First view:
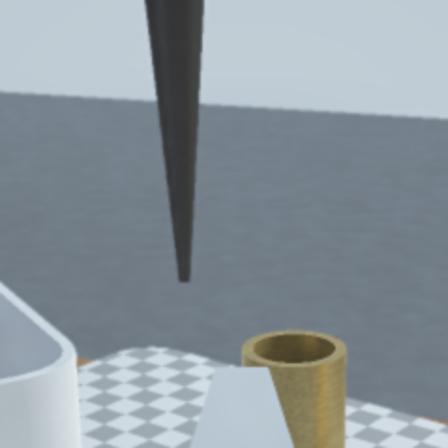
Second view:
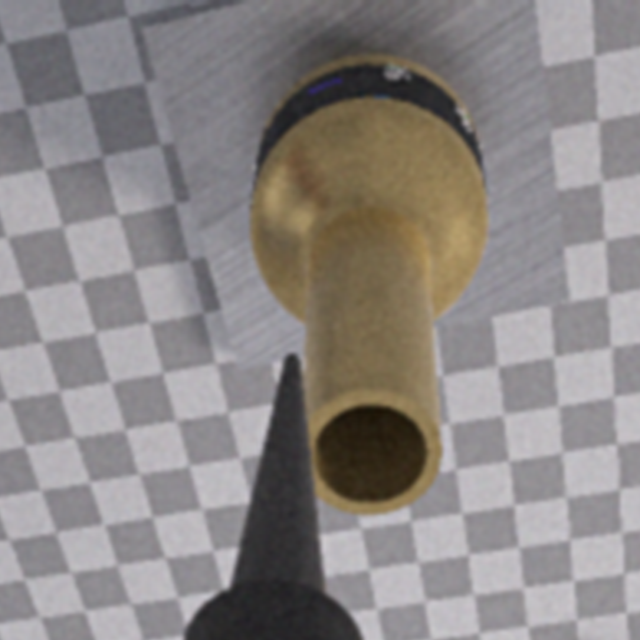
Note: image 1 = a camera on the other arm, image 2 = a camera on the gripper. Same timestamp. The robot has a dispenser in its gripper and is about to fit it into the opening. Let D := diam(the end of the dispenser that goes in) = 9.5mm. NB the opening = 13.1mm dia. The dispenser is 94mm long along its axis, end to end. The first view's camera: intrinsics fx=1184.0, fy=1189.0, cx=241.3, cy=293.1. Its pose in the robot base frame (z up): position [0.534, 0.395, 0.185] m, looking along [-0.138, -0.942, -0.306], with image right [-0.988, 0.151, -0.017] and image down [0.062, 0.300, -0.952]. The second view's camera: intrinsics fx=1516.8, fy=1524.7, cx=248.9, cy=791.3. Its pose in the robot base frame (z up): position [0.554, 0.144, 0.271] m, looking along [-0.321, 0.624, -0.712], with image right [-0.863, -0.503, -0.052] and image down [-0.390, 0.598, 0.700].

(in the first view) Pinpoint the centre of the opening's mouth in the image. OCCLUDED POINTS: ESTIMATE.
(293, 348)
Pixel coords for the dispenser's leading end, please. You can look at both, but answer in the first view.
(184, 281)
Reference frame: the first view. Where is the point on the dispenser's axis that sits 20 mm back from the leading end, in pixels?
(180, 158)
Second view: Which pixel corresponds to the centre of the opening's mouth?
(370, 455)
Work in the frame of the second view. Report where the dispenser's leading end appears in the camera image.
(292, 361)
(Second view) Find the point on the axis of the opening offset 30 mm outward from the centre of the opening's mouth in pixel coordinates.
(371, 617)
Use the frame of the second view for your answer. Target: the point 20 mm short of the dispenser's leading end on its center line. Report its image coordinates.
(285, 467)
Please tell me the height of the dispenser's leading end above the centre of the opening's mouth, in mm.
9.2
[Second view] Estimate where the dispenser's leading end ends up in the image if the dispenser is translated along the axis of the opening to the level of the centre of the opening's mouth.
(294, 318)
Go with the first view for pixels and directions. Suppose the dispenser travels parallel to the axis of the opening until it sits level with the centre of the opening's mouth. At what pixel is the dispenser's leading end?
(186, 334)
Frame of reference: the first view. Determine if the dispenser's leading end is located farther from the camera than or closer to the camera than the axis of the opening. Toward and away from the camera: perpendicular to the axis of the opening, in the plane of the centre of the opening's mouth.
Farther
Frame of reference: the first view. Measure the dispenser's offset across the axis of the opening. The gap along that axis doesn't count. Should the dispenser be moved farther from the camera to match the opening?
No
